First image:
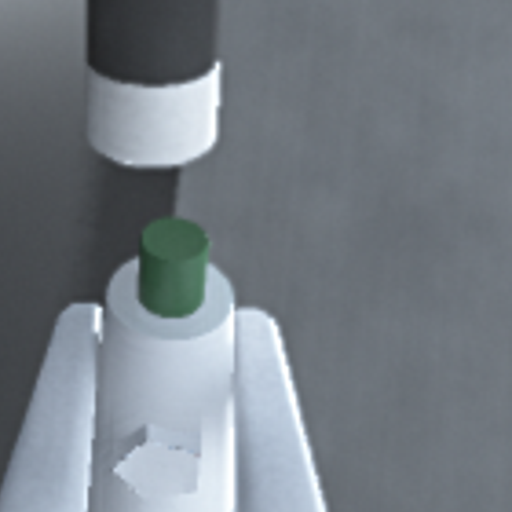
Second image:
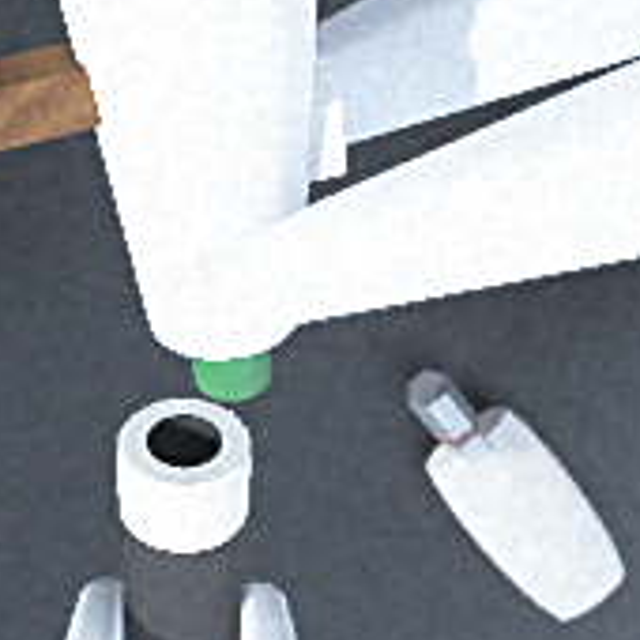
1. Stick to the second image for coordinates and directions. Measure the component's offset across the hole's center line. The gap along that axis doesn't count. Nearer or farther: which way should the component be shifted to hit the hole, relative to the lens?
Farther

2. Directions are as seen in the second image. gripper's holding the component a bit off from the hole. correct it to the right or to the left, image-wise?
to the left

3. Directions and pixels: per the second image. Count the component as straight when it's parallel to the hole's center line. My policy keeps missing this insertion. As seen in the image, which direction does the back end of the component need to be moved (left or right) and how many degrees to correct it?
Right, 7 degrees

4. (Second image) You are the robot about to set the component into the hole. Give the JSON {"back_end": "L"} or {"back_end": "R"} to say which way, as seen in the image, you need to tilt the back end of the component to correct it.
{"back_end": "R"}
